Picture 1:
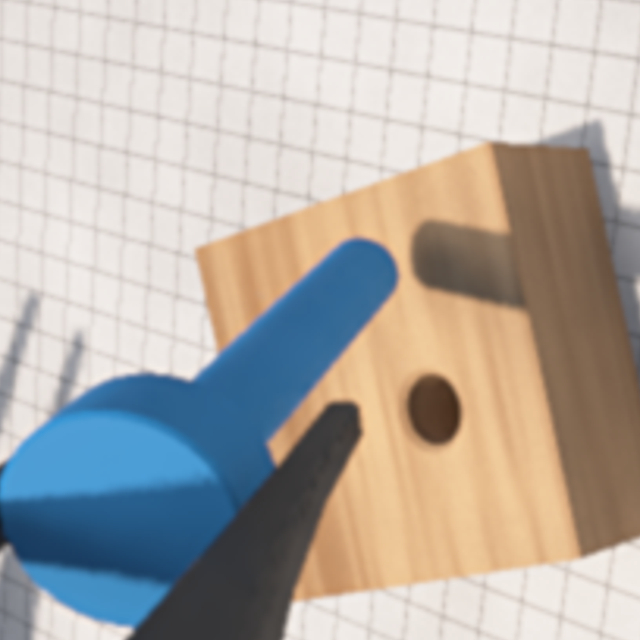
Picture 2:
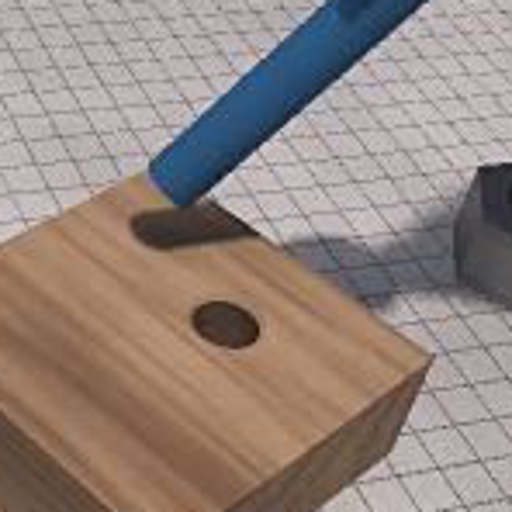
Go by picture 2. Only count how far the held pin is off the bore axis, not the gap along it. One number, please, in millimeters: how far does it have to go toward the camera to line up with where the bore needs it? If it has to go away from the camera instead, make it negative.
+15.9 mm
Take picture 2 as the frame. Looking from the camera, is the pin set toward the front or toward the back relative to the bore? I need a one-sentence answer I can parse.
It is set toward the back.
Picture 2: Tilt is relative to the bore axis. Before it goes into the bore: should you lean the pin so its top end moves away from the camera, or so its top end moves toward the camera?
toward
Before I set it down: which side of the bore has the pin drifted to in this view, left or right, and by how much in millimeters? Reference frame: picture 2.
Left, 15.9 millimeters
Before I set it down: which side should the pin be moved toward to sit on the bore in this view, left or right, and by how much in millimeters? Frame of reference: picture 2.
Right, 15.9 millimeters
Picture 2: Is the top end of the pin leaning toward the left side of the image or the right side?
Right side
